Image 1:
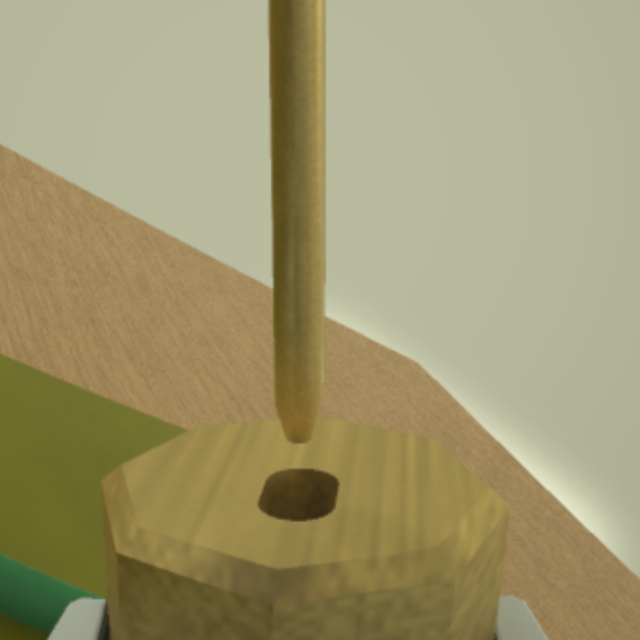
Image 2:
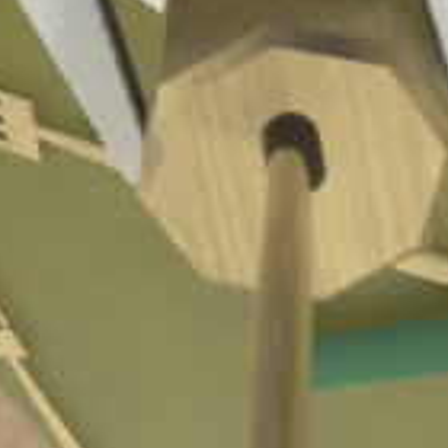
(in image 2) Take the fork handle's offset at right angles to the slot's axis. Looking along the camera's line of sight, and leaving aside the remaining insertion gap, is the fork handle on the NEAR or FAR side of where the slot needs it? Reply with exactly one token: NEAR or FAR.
NEAR
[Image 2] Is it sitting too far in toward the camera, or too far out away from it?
Too far in toward the camera
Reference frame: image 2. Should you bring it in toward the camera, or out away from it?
Out away from it
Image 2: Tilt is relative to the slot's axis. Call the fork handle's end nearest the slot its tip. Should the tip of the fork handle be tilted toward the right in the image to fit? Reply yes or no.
no
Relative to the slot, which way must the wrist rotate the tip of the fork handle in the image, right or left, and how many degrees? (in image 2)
Left, 1.7 degrees
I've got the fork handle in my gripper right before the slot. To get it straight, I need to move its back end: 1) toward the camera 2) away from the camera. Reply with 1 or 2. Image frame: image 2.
2
